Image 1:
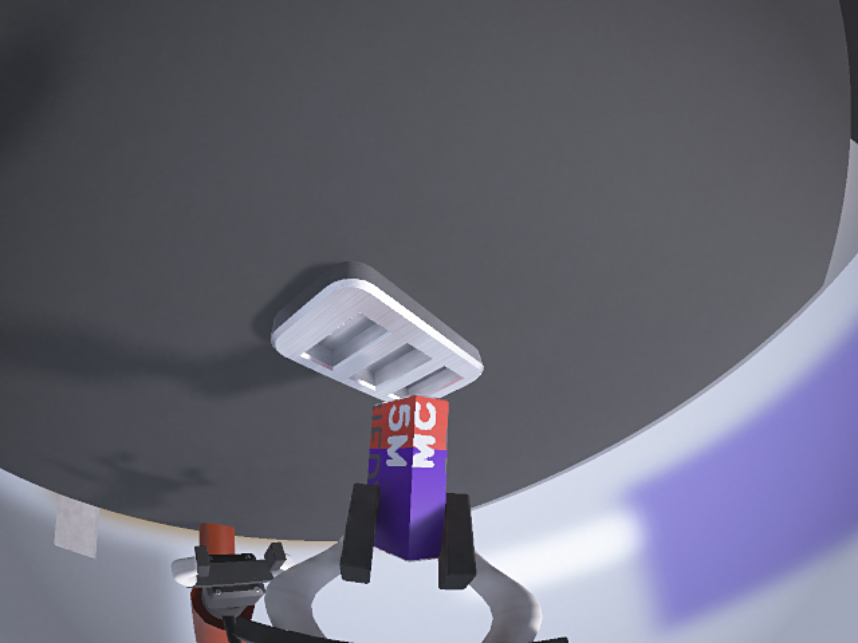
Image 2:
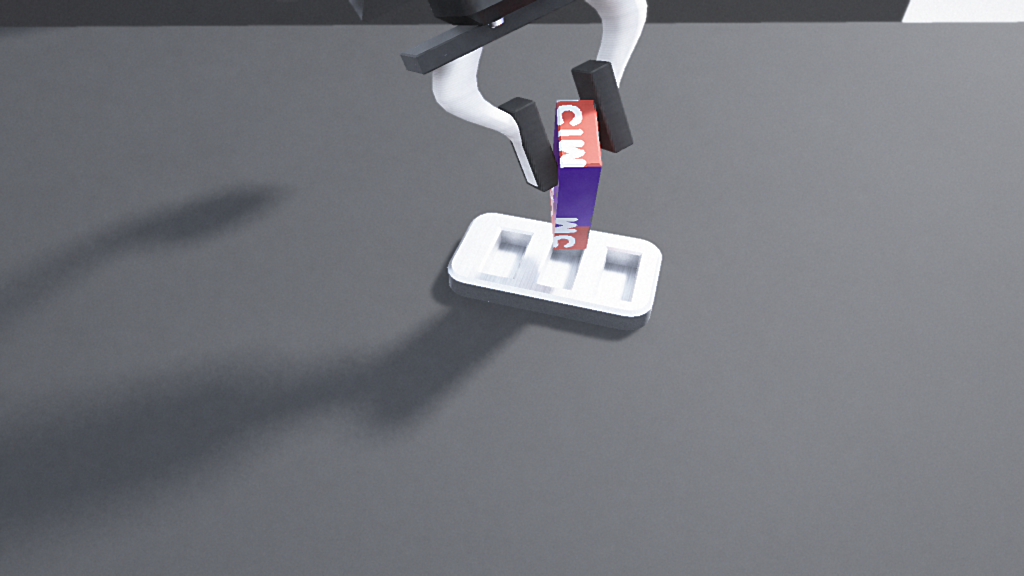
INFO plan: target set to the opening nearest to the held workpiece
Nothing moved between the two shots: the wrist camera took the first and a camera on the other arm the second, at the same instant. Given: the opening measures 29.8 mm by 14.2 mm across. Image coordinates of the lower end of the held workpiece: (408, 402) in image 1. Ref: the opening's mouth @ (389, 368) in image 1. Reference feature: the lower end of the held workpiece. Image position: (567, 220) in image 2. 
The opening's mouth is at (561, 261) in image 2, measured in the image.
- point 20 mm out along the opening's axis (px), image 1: (395, 413)
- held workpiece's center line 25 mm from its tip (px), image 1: (404, 470)
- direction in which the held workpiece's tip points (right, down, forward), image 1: [0.04, -0.90, 0.43]
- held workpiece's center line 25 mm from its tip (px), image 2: (572, 183)
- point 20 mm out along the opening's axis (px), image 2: (563, 225)
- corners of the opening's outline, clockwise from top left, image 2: (553, 237), (584, 243), (569, 288), (536, 281)
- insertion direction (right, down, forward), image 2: [0.00, 0.72, 0.69]
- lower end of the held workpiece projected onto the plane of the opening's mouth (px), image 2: (565, 252)
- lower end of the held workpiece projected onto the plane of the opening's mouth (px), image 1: (402, 362)
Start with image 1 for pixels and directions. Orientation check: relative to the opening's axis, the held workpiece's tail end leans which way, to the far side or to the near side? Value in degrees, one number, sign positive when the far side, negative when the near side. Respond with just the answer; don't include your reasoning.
+15
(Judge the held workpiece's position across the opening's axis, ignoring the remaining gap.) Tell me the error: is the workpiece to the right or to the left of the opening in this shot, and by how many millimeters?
To the right, 5 millimeters
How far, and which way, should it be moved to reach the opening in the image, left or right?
5 mm left
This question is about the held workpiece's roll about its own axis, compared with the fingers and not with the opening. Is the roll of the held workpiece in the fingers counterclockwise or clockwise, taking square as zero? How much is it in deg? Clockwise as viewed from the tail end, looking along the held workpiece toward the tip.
30° clockwise
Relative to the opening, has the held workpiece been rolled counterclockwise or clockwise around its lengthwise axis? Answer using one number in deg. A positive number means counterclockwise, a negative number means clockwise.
+17
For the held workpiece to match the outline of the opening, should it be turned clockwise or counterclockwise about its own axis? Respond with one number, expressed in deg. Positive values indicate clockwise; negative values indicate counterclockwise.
+17
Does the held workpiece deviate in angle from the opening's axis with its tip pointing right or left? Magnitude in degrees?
12° right
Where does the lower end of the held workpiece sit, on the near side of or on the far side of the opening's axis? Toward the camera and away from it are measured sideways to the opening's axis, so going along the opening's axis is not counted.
near side
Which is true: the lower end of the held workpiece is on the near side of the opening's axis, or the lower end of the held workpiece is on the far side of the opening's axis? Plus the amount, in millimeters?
4 mm to the near side
